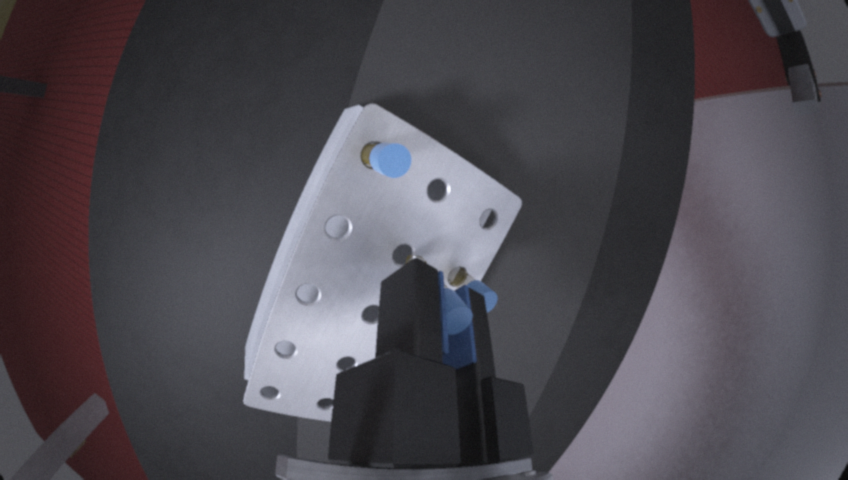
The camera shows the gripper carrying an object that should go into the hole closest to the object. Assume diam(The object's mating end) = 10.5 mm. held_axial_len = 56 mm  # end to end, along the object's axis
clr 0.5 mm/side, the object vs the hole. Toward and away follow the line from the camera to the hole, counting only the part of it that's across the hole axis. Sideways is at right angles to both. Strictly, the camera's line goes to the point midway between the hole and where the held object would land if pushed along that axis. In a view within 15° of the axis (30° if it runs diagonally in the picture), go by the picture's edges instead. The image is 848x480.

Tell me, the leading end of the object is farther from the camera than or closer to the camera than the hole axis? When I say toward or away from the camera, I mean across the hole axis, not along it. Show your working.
Tip at (409, 257), hole at (404, 255)
Gap along the axis ≈ 1.8 mm
Pushed straight in, it lands at (408, 255)
Its miss has a component of 3.1 px farther from the camera
Scale that way ≈ 1.67 px/mm
Offset = 3.1 / 1.67 = 1.9 mm
Final answer: Farther
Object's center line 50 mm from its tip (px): (450, 312)
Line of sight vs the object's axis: 32°
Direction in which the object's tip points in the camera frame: [-0.34, -0.36, 0.87]
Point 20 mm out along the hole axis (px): (418, 271)
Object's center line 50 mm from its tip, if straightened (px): (455, 306)
